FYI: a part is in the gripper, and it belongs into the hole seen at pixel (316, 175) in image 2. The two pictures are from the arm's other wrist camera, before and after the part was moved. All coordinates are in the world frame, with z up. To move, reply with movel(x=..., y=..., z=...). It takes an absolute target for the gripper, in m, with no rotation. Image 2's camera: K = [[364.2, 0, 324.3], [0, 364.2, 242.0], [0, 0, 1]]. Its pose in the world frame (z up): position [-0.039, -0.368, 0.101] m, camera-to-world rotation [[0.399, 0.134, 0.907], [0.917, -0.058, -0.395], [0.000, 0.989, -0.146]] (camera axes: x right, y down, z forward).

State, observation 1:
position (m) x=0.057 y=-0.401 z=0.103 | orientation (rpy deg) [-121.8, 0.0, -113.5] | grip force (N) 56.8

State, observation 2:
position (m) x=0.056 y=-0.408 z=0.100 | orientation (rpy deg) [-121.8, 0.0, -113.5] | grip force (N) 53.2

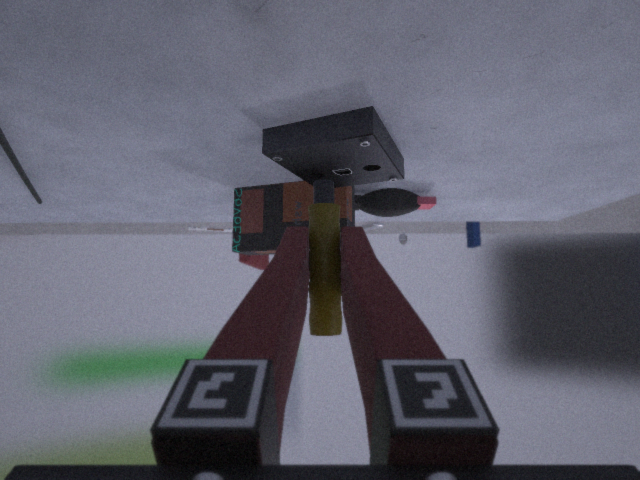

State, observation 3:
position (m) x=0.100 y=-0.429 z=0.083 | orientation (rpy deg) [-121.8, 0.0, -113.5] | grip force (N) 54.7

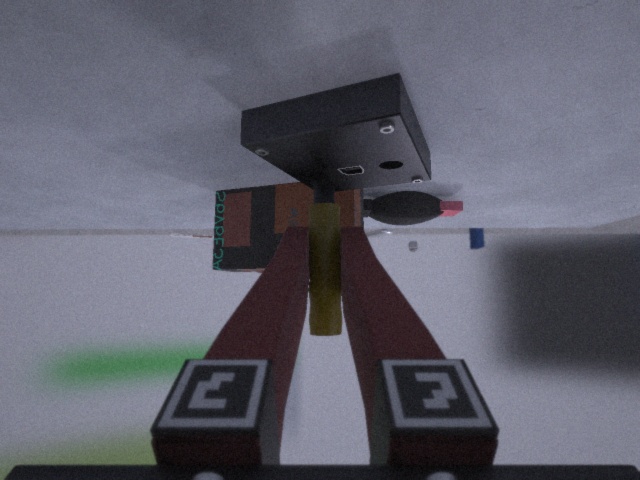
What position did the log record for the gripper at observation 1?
x=0.057 y=-0.401 z=0.103
